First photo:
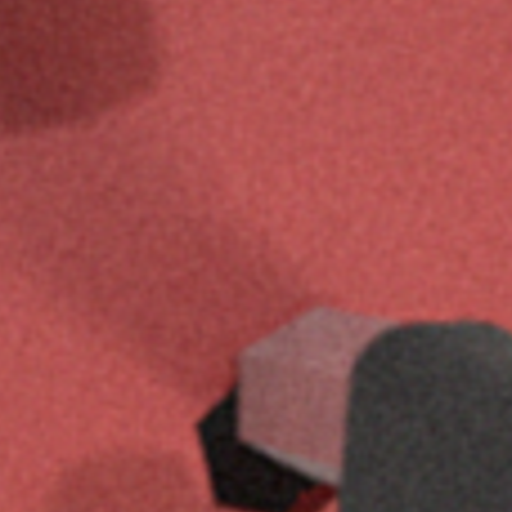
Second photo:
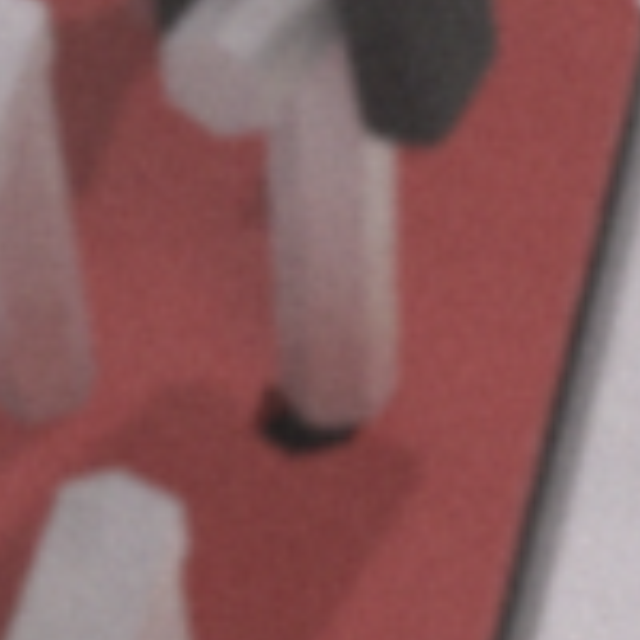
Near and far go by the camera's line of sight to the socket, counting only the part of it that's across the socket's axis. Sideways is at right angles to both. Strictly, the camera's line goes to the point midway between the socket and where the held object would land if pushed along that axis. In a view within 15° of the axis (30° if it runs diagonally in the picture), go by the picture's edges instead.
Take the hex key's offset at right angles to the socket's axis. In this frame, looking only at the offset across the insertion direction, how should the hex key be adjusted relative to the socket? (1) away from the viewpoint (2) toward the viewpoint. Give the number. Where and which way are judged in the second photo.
2
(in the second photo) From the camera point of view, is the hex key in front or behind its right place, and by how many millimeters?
Behind, 2 mm
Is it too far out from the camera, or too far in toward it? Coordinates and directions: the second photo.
Too far out from the camera, 2 mm.
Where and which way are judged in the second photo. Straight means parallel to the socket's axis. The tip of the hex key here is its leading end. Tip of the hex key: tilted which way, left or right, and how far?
2.8° to the left
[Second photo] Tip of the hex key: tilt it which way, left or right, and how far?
2.8° to the right
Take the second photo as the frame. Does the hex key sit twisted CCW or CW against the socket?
It sits twisted 14.5° CW.
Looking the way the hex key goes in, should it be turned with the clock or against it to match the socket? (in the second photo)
Against it
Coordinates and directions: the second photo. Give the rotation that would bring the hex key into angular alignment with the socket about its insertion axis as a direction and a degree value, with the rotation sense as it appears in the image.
anticlockwise 14.5 deg
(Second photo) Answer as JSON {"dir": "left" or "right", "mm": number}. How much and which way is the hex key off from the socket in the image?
{"dir": "right", "mm": 2}
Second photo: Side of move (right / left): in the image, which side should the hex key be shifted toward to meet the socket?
Left
